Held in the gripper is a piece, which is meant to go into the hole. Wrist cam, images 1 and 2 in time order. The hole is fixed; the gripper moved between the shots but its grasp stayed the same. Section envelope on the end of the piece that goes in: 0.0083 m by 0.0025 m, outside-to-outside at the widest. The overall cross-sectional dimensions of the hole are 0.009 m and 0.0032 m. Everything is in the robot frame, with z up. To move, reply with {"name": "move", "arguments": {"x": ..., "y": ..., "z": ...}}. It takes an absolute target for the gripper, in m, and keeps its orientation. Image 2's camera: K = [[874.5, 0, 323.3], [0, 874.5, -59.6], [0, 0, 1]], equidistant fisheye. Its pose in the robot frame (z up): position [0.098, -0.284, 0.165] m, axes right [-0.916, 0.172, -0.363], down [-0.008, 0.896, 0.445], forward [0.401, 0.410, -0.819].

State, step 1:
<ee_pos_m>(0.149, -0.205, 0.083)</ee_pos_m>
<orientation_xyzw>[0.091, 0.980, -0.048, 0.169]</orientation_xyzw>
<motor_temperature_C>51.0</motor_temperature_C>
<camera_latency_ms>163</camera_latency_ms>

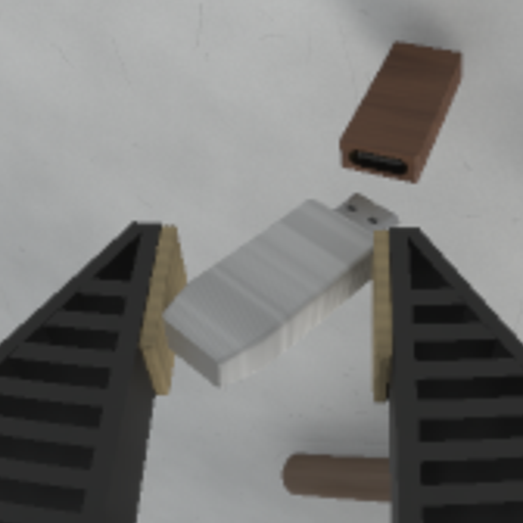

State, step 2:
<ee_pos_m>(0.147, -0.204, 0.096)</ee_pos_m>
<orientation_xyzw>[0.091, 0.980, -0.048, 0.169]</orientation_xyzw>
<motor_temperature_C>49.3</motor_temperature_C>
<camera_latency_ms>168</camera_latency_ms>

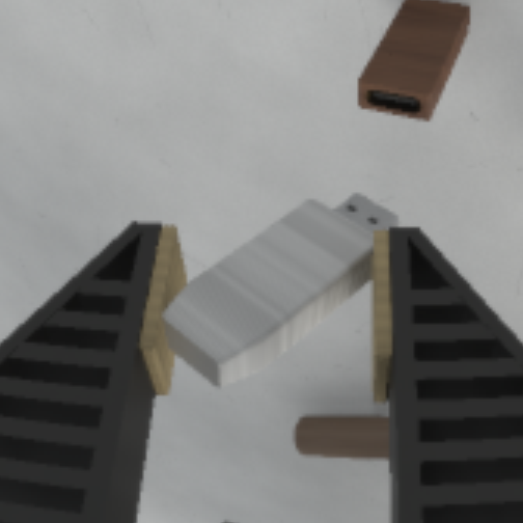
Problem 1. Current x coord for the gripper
0.147
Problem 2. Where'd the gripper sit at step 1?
(0.149, -0.205, 0.083)
